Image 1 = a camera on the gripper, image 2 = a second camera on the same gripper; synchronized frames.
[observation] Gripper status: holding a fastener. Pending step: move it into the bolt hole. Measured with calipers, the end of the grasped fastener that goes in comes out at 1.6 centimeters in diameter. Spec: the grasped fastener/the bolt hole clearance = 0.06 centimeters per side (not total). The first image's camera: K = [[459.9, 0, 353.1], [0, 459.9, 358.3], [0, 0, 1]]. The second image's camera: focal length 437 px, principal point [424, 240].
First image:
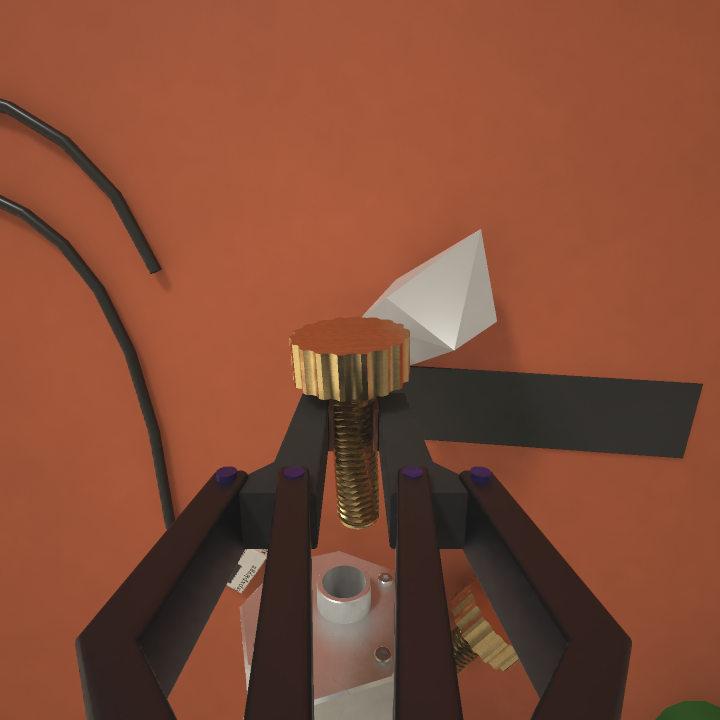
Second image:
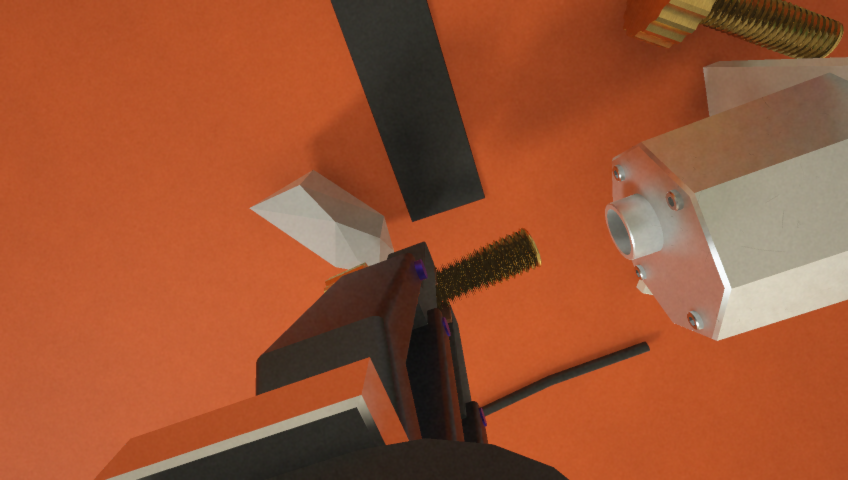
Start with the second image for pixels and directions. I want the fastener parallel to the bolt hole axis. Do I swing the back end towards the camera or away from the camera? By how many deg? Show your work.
If it were straight, the fastener would be seen about 83° from end-on
It's seen about 79° from end-on
Its back end leans 83 - 79 = 4° towards the camera, so its tip points away from the camera
Answer: Away, 4 deg
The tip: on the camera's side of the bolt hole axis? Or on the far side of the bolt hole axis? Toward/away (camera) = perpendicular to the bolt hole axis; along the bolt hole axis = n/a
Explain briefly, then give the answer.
The second image: tip at [532, 246], bolt hole at [618, 232]
The first image: tip at [358, 515], bolt hole at [343, 581]
Let g be the gap along the axis, d the offset away from the second image's camera, and s the offset downward in the second image
s ≈ -5.2 mm
In the second image it looks 28.1 mm out along the axis: 0.96 g + 0.29 d = 28.1
In the first image it looks 22.1 mm out along the axis: 0.74 g + 0.63 d - 0.24 s = 22.1
Solving: g = 29.9 mm, d = -2.0 mm
Answer: Camera's side
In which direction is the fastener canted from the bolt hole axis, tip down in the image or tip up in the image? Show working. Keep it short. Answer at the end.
Tip at [532, 246]
30 mm back along its center line: [455, 280]
If it were straight, that would be at [453, 274]
The difference has a component of 6.1 px down in the image
At about 2.78 px/mm, that's 6.1 / 2.78 = 2.2 mm
Its back end leans asin(2.2 / 30) = 4° that way, so its tip points up in the image
Answer: Up
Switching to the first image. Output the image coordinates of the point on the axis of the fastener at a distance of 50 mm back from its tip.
[352, 395]
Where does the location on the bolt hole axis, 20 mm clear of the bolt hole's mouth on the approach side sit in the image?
[343, 538]
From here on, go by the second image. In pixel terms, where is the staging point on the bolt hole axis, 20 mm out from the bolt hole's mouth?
[564, 251]
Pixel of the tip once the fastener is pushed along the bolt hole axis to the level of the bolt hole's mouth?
[614, 217]
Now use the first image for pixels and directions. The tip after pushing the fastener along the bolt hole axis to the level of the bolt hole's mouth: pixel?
[358, 581]
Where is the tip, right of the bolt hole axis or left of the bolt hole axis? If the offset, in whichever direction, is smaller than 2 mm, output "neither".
Right
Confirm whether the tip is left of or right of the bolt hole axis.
Right
